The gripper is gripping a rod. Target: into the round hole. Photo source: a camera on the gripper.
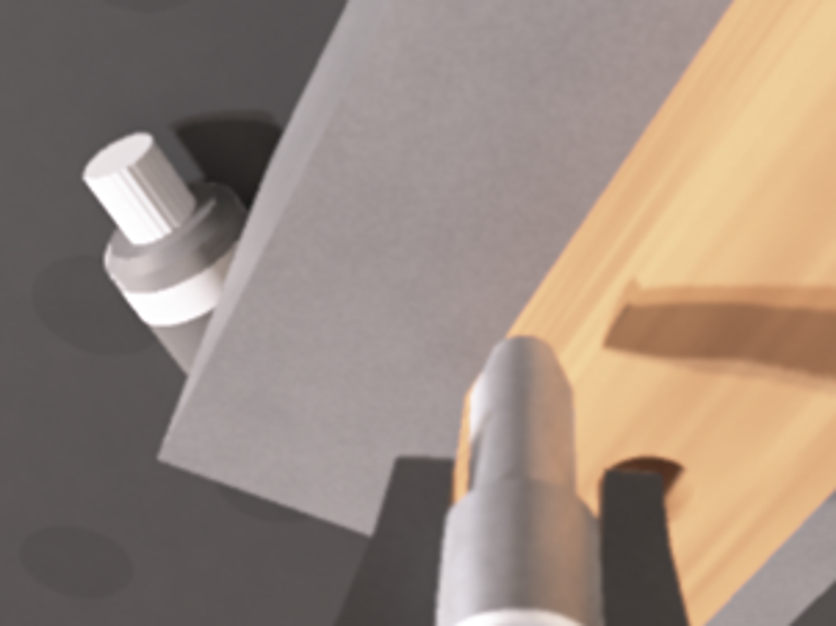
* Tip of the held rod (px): (524, 360)
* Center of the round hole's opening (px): (647, 492)
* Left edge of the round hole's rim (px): (595, 490)
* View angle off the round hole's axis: 47°
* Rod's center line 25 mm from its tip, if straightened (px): (503, 601)
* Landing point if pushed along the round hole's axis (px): (527, 321)
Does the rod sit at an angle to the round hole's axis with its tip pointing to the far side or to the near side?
Far side
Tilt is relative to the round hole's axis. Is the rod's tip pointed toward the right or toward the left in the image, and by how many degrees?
Toward the left, 3°
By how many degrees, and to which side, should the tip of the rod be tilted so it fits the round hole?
3° to the right
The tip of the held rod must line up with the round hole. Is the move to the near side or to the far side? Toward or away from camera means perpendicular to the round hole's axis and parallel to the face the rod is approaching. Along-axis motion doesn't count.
Far side
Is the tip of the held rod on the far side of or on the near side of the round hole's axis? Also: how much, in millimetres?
Near side, 21 mm
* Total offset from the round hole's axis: 24 mm
